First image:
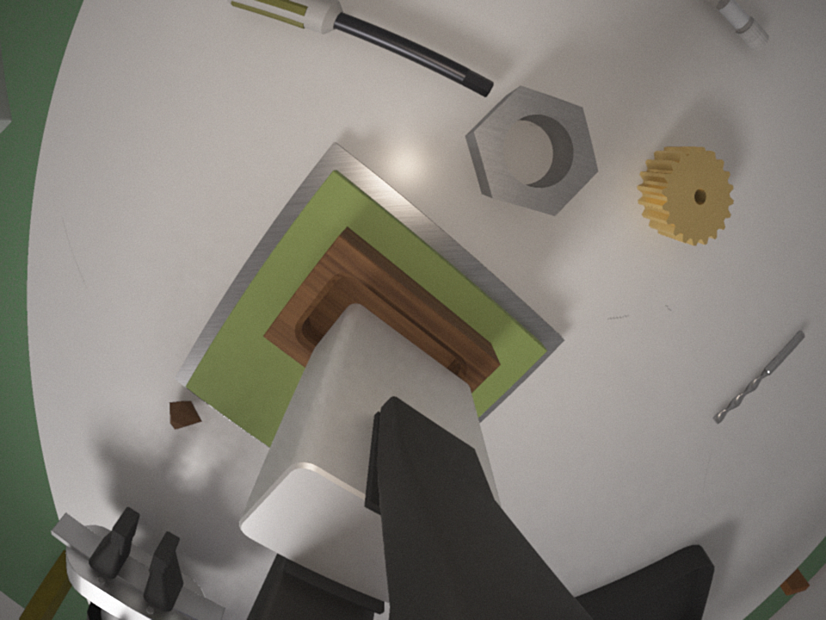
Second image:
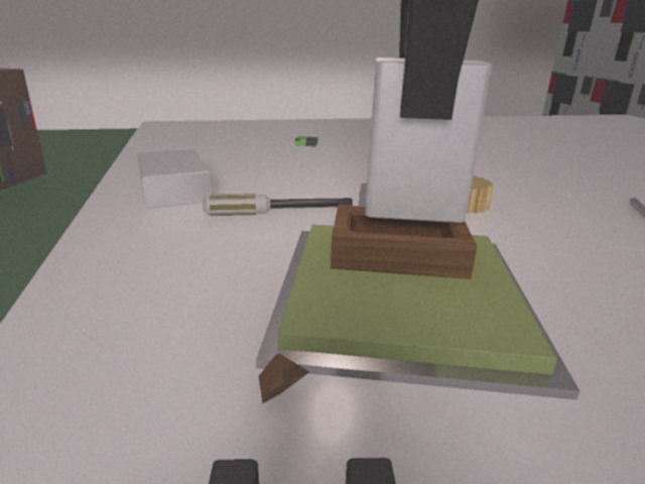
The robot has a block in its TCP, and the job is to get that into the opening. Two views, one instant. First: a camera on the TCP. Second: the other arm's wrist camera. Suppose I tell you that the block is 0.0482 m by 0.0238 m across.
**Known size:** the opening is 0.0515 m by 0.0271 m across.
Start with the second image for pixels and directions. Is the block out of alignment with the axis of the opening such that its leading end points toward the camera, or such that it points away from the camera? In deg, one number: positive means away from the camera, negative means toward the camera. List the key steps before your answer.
If it were straight, the block would be seen about 70° from end-on
It's seen about 70° from end-on
Its back end leans 70 - 70 = 0°
So: 0
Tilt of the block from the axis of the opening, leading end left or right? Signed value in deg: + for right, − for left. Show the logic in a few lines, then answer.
Leading end at (413, 211)
30 mm back along its center line: (420, 153)
If it were straight, that would be at (420, 153)
The difference has a component of 0.0 px right
At about 2.14 px/mm, that's 0.0 / 2.14 = 0.0 mm
Its back end leans asin(0.0 / 30) = 0° that way
So: 0
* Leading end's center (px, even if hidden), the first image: (392, 372)
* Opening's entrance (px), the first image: (381, 352)
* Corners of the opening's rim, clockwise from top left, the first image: (343, 272), (467, 368), (414, 420), (294, 334)
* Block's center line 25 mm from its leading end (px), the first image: (390, 417)
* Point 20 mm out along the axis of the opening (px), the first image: (378, 382)
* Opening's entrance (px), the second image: (400, 222)
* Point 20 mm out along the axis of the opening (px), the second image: (405, 185)
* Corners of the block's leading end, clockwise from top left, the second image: (366, 201), (456, 206), (464, 222), (366, 217)
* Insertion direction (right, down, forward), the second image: [-0.02, 0.91, 0.42]
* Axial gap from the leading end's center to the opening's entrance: 6.8 mm
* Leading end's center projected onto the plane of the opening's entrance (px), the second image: (411, 224)
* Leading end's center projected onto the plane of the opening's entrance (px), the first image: (393, 362)
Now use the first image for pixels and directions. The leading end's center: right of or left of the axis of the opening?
Right
